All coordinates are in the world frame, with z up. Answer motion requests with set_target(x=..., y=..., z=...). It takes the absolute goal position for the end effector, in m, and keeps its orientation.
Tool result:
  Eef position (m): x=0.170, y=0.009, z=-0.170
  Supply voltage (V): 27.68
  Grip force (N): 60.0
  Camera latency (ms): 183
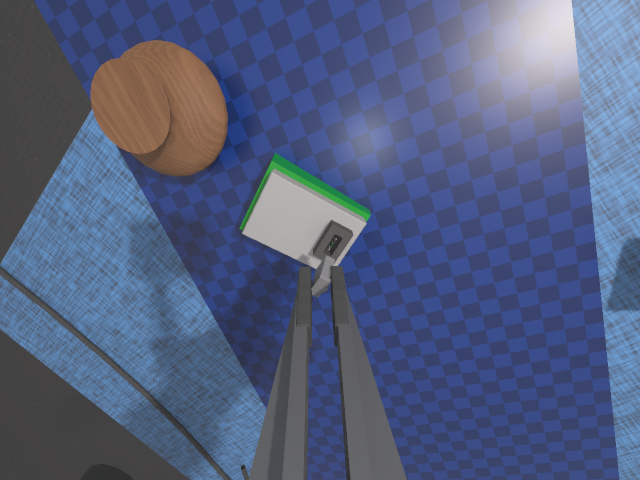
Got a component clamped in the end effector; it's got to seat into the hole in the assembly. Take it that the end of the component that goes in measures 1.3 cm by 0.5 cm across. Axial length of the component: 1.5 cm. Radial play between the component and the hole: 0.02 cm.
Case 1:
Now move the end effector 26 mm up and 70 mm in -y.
set_target(x=0.170, y=-0.061, z=-0.144)
